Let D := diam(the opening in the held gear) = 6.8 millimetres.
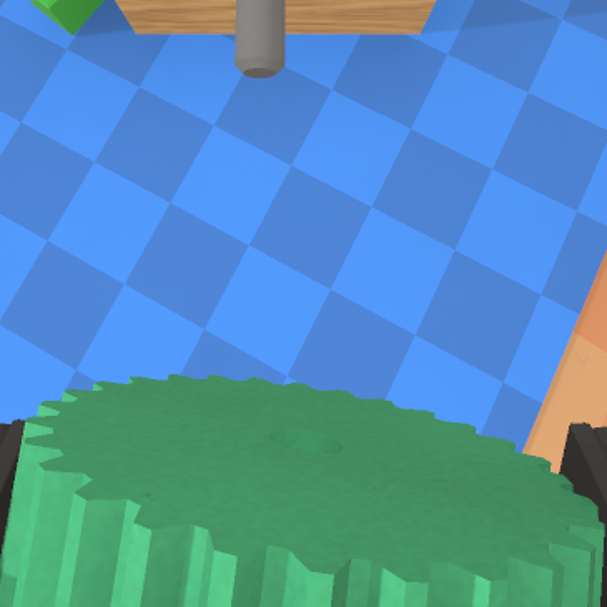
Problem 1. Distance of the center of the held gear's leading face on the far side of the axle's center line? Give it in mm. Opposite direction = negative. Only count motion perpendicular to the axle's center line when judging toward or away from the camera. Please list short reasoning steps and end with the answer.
Leading end at (306, 441), axle at (259, 73)
Gap along the axis ≈ 37.3 mm
Pushed straight on, it lands at (306, 54)
Its miss has a component of 19.6 px nearer to the camera
Scale that way ≈ 2.93 px/mm
Offset = 19.6 / 2.93 = 6.7 mm
Final answer: -6.7
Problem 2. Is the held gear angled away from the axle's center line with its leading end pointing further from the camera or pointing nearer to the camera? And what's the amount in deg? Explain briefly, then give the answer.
If it were straight, the held gear would be seen about 101° from end-on
It's seen about 105° from end-on
Its rear end leans 105 - 101 = 4° further from the camera, so its leading end points nearer to the camera
Final answer: 4° nearer
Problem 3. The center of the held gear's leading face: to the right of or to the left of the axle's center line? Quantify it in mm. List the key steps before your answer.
Leading end at (306, 441), axle at (259, 73)
Gap along the axis ≈ 37.3 mm
Pushed straight on, it lands at (306, 54)
Its miss has a component of 46.5 px to the right
Scale that way ≈ 9.19 px/mm
Offset = 46.5 / 9.19 = 5.1 mm
Final answer: 5.1 mm right
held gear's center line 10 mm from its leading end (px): (291, 559)
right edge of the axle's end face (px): (276, 73)
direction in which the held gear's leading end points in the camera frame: [0.13, -0.98, 0.16]
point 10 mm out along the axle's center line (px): (258, 160)
